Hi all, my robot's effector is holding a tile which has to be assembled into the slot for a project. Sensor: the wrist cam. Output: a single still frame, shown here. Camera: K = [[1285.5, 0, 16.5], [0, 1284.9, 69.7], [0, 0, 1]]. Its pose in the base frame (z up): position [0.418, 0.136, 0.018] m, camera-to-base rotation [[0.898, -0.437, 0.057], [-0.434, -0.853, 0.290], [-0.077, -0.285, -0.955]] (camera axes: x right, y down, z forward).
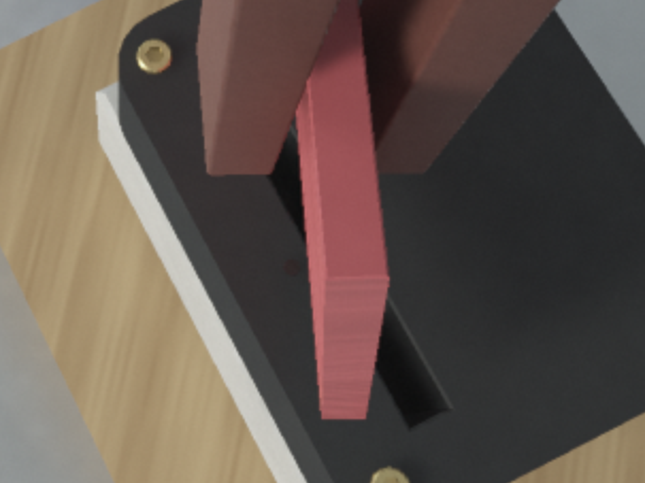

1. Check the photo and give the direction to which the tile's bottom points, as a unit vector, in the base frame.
[0.04, -0.21, -0.98]
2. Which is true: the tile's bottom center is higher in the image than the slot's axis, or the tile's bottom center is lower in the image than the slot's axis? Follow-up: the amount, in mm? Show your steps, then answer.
Bottom at [326, 227], slot at [333, 246]
Gap along the axis ≈ 6.8 mm
Pushed straight in, it lands at [317, 236]
Its miss has a component of 10.2 px toward the top of the picture
Scale that way ≈ 8.15 px/mm
Offset = 10.2 / 8.15 = 1.3 mm
=> Higher, 1.3 mm
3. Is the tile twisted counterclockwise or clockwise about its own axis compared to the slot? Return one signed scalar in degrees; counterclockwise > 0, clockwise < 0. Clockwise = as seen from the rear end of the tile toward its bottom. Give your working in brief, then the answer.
Across its bottom, its midline runs from [305, 228] to [346, 226]
Matched to the slot, that would run from [308, 236] to [343, 218]
So it's rolled about 26° clockwise
=> -26
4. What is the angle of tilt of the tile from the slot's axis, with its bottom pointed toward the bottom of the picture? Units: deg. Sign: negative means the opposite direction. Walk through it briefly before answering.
Bottom at [326, 227]
50 mm back along its center line: [330, 29]
If it were straight, that would be at [420, 122]
The difference has a component of 99.0 px toward the top of the picture
At about 11.73 px/mm, that's 99.0 / 11.73 = 8.4 mm
Its rear end leans asin(8.4 / 50) = 10° that way, so its bottom points toward the bottom of the picture
=> +10
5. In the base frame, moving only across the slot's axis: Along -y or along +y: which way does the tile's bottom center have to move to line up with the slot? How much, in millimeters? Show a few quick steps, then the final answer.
Move right ≈ 1.8 mm, along [0.90, -0.44, 0.00]
Move toward the bottom of the picture ≈ 1.2 mm, along [-0.44, -0.90, 0.00]
y: 1.8 × -0.44 + 1.2 × -0.9 = -1.9 mm
=> -y, 1.9 mm
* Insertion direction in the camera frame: [0.08, 0.28, 0.96]
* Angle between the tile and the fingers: 11°
